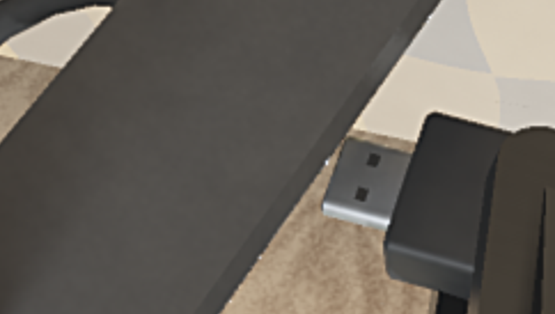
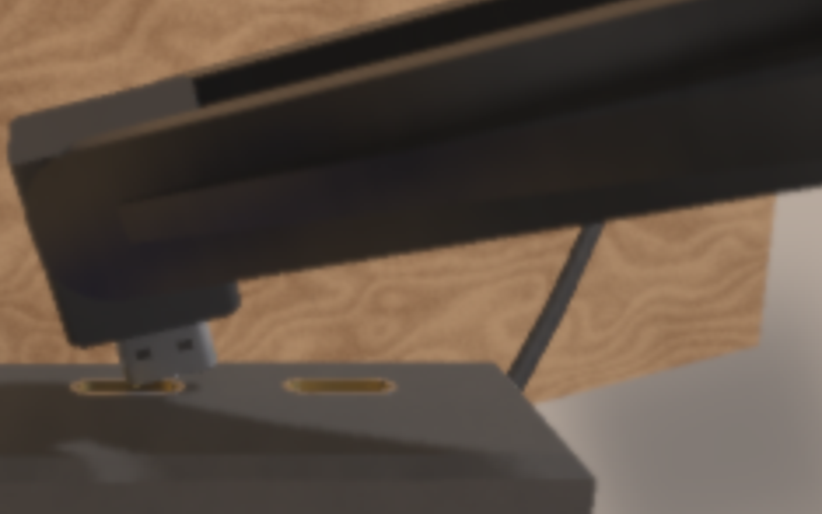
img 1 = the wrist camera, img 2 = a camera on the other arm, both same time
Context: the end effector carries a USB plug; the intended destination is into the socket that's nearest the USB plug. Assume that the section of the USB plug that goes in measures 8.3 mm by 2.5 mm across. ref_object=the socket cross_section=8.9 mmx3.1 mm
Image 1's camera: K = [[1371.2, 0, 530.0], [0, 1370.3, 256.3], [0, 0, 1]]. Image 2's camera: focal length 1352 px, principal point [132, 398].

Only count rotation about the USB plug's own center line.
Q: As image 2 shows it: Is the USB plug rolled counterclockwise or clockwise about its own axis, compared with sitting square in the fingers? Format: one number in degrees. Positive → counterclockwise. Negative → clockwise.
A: 22

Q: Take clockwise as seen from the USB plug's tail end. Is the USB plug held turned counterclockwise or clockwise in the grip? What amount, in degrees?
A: 22 degrees counterclockwise

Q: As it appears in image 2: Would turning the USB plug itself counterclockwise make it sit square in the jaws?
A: No
